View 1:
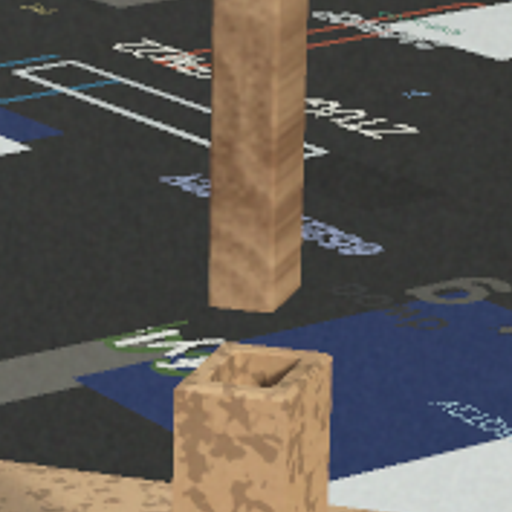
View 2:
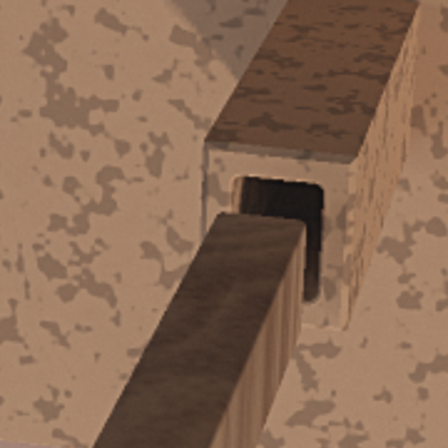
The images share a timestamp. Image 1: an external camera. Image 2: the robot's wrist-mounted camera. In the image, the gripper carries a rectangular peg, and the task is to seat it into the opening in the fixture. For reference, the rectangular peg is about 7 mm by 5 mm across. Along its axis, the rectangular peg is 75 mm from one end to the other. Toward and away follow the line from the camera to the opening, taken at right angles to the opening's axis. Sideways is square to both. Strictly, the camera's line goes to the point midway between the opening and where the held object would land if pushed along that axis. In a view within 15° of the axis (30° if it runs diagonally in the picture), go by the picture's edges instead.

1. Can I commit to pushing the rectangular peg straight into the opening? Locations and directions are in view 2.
Yes. It's lined up and straight, so push it straight in.
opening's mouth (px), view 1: (253, 368)
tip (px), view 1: (254, 295)
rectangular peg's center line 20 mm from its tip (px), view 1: (259, 30)
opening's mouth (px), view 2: (275, 239)
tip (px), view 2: (258, 275)
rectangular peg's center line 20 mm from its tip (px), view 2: (189, 426)
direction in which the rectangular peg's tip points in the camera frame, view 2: [0.07, -0.42, 0.91]
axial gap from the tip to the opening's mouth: 5.8 mm
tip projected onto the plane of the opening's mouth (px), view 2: (274, 239)
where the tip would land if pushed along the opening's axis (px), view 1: (253, 367)
